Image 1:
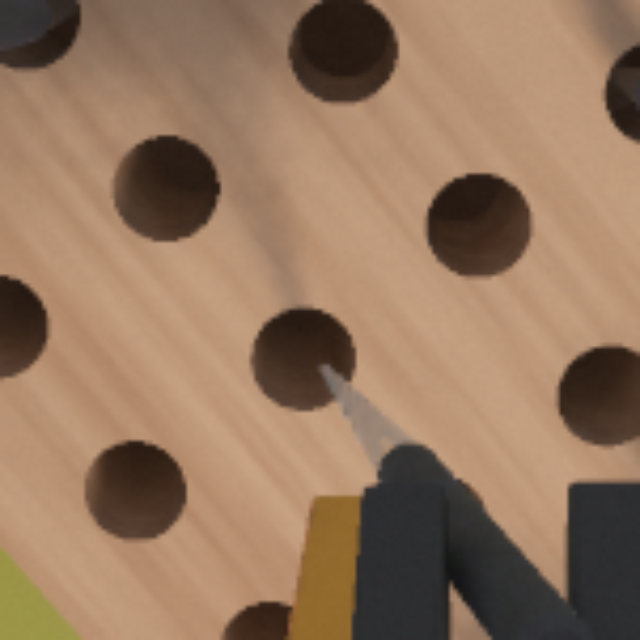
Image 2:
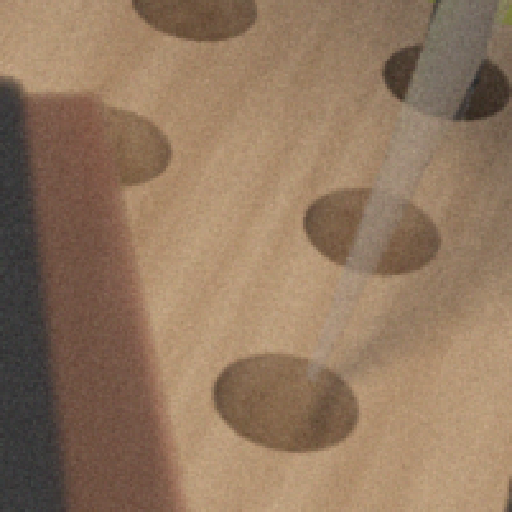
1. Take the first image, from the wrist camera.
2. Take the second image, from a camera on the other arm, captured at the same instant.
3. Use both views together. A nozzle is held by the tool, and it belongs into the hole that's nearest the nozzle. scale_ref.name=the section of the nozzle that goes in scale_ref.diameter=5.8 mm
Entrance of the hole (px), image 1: [303, 359]
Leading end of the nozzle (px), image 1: [324, 368]
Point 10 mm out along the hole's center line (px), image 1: [302, 375]
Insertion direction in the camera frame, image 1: [-0.11, -0.35, 0.93]
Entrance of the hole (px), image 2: [285, 402]
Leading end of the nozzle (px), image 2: [312, 376]
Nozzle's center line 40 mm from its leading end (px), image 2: [448, 63]
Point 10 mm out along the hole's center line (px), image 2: [304, 321]
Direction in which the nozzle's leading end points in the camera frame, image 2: [-0.17, 0.64, 0.75]
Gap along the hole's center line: 5.6 mm
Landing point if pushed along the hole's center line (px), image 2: [302, 420]
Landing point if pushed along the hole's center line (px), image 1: [324, 359]
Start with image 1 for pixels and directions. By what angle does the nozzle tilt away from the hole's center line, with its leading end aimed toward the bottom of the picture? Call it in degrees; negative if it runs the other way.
+0.5
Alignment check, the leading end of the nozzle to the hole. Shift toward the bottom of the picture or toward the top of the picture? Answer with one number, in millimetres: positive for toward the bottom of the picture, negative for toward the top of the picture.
-0.1
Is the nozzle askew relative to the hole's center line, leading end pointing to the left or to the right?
Left
